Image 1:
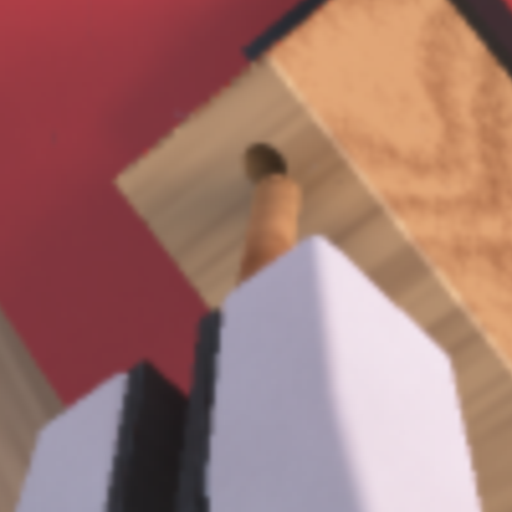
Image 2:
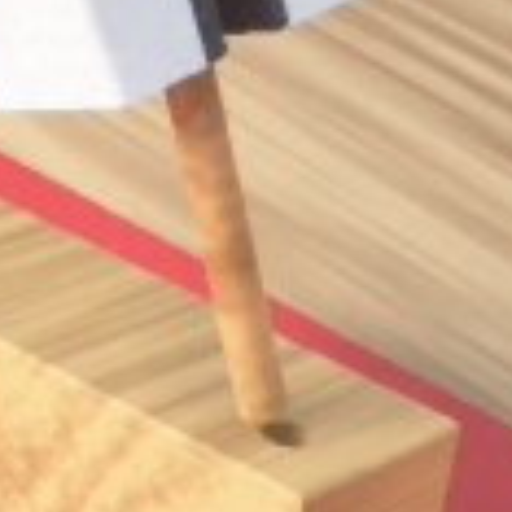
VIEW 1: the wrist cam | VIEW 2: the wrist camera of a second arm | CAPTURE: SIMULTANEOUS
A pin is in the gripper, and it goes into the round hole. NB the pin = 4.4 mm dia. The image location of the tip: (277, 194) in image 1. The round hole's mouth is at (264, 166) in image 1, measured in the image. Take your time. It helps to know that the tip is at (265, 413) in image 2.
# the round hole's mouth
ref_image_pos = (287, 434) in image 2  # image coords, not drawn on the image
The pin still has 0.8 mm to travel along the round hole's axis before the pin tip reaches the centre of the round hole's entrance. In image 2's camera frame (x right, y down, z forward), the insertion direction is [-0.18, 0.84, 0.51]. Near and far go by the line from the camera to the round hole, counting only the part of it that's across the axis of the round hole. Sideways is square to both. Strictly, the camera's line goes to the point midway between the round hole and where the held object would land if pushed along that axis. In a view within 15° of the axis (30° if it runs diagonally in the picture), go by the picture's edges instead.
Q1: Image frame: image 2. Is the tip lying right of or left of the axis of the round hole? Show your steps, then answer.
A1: Tip at (265, 413), round hole at (287, 434)
Gap along the axis ≈ 0.8 mm
Pushed straight in, it lands at (264, 421)
Its miss has a component of 24.7 px left
Scale that way ≈ 11.49 px/mm
Offset = 24.7 / 11.49 = 2.1 mm
So: Left

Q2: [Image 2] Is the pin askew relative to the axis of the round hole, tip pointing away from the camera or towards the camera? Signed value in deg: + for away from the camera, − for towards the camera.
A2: 3
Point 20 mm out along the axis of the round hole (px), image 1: (165, 263)
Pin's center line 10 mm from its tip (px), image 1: (268, 248)
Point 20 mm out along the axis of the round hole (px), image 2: (324, 222)
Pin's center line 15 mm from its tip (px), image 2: (230, 259)
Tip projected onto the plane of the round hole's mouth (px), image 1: (280, 190)

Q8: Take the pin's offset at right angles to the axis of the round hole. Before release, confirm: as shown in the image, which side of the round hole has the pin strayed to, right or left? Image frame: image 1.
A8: Right

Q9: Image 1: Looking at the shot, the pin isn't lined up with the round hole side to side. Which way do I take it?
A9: Left
